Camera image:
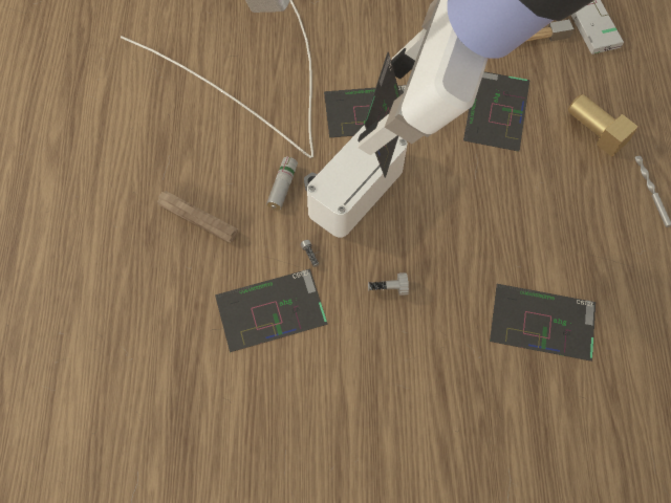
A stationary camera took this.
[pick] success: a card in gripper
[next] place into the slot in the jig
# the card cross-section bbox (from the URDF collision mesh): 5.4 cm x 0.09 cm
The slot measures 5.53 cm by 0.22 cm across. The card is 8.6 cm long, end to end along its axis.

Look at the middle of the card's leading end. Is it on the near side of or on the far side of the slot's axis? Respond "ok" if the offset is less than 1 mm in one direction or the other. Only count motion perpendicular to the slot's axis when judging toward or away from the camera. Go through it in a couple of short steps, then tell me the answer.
Lower end at (395, 146), slot at (364, 183)
Gap along the axis ≈ 81.2 mm
Pushed straight in, it lands at (387, 198)
Its miss has a component of 12.4 px to the near side
Scale that way ≈ 1.01 px/mm
Offset = 12.4 / 1.01 = 12.3 mm
So: Near side
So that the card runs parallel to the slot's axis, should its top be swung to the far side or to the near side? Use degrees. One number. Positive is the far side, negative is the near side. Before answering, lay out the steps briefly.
Lower end at (395, 146)
50 mm back along its center line: (384, 113)
If it were straight, that would be at (401, 106)
The difference has a component of 7.6 px to the near side
At about 1.18 px/mm, that's 7.6 / 1.18 = 6.4 mm
Its top leans asin(6.4 / 50) = 7° that way, so its lower end points to the far side
So: 7
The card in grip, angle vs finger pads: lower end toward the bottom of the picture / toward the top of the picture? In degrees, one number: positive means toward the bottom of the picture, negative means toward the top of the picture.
-10
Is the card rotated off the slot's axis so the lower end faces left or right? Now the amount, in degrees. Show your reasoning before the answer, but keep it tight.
Lower end at (395, 146)
50 mm back along its center line: (384, 113)
If it were straight, that would be at (401, 106)
The difference has a component of 15.3 px left
At about 1.43 px/mm, that's 15.3 / 1.43 = 10.7 mm
Its top leans asin(10.7 / 50) = 12° that way, so its lower end points right
So: Right, 12°
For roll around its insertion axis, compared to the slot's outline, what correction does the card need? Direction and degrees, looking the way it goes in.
Clockwise 20°
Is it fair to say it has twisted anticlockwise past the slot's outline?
Yes
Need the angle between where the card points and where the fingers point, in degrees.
38°
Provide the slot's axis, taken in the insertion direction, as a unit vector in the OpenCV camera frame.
[0.00, 0.42, 0.91]
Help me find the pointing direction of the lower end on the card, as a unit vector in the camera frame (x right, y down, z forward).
[0.22, 0.32, 0.92]
